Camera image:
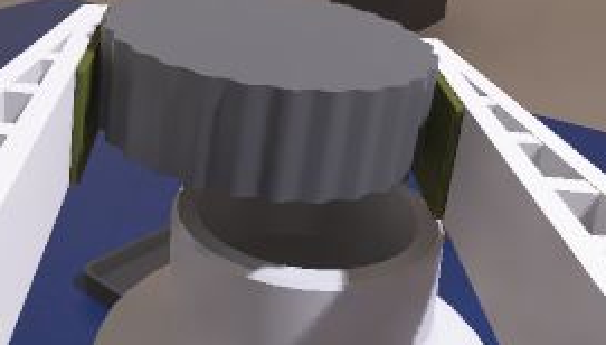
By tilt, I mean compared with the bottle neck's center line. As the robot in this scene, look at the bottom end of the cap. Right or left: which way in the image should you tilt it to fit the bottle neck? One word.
right

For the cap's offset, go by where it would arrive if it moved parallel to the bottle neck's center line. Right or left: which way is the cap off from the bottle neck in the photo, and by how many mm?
Left, 7.9 mm
